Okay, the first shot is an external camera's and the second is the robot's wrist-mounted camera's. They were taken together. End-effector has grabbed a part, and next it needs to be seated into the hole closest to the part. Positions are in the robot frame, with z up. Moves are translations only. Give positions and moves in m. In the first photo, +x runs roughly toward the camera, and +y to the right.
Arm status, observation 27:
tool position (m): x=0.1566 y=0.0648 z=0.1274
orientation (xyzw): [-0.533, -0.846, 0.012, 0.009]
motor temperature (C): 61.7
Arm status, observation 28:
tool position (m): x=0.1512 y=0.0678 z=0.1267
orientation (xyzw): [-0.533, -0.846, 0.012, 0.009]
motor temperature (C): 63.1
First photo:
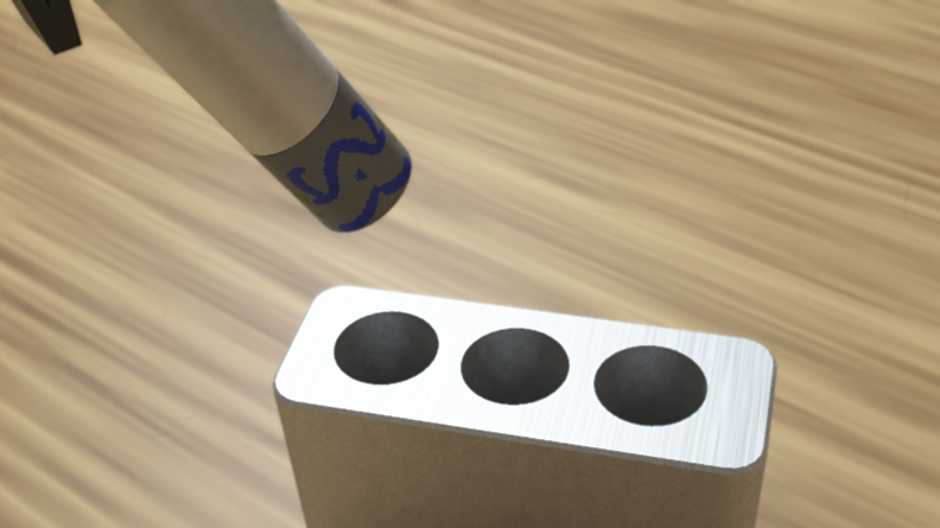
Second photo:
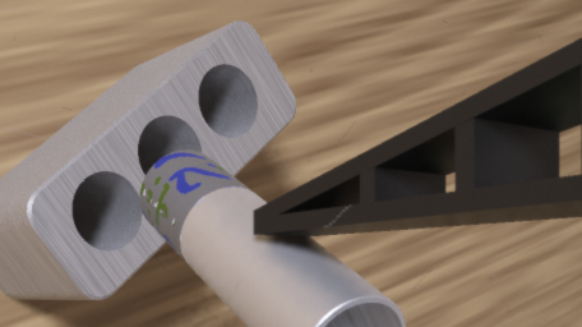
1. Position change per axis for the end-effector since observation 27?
x=-0.0054 y=0.0030 z=-0.0007
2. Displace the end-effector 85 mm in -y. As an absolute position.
x=0.1512 y=-0.0172 z=0.1267
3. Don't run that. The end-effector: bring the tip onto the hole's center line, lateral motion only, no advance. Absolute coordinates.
x=0.1531 y=0.0674 z=0.1267
